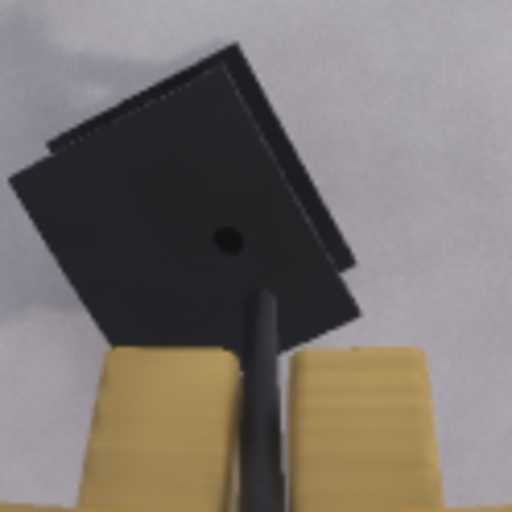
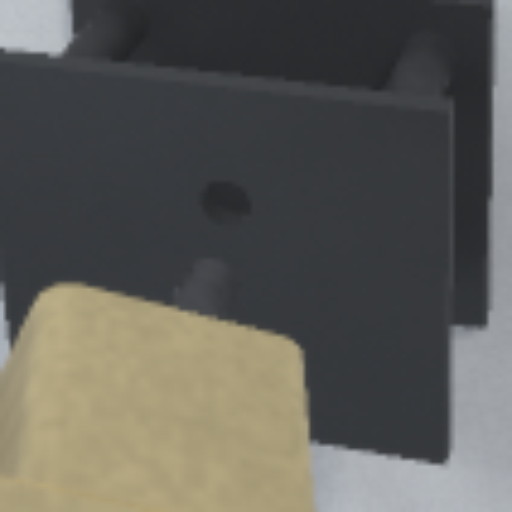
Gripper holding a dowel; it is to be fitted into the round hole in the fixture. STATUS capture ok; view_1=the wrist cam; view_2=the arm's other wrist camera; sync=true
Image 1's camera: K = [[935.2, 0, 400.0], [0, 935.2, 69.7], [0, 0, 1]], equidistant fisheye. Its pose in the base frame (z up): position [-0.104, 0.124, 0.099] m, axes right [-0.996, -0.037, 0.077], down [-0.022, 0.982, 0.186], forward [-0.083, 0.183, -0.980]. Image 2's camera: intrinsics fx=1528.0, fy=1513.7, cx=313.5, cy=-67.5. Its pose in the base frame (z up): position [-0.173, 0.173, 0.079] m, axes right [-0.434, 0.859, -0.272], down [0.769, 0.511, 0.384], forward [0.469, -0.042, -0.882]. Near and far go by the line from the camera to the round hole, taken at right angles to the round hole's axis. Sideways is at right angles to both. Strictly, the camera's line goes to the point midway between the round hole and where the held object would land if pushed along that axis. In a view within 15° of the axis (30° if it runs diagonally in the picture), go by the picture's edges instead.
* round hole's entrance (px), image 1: (228, 241)
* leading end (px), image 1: (260, 303)
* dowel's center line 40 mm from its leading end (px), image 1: (261, 491)
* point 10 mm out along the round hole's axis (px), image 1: (220, 269)
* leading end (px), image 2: (213, 280)
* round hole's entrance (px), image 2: (225, 203)
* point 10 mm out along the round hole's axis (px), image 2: (184, 272)
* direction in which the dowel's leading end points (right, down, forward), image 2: [0.25, -0.34, 0.91]
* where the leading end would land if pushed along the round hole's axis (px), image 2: (275, 171)
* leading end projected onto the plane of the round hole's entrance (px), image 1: (267, 256)
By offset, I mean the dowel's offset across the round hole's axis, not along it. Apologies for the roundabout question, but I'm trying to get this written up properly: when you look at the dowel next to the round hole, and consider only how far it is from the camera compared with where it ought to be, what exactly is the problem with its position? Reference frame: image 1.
It's too far from the camera
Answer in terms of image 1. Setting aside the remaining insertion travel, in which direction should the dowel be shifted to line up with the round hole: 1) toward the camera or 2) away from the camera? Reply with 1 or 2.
1
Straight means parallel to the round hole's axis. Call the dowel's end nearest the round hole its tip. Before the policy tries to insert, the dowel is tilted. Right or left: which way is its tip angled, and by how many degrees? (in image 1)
Left, 3 degrees
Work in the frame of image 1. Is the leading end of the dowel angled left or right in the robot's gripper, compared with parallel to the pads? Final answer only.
left
